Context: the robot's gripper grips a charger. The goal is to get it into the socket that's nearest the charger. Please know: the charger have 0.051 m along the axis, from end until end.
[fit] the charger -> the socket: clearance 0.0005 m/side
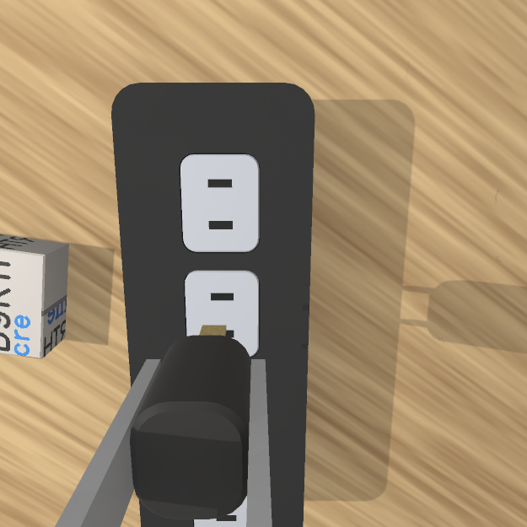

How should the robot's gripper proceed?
It's lined up and straight, so guide it straight in.
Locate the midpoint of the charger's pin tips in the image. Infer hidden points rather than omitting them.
(215, 349)
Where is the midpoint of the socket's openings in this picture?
(222, 315)
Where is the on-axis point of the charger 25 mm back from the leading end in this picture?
(205, 393)
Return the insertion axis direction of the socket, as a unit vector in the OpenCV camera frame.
[0.00, -0.25, 0.97]
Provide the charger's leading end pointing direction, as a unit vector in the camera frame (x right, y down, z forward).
[0.00, -0.25, 0.97]
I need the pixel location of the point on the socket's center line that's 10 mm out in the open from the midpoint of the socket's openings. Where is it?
(220, 325)
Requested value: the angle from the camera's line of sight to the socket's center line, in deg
19
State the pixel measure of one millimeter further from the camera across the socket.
2.9
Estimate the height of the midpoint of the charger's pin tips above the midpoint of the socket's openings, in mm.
29.4
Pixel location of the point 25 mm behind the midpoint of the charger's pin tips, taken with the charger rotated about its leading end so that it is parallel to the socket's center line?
(205, 393)
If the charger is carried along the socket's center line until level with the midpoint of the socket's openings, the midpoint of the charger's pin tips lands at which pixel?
(222, 315)
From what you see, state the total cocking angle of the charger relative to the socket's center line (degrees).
0
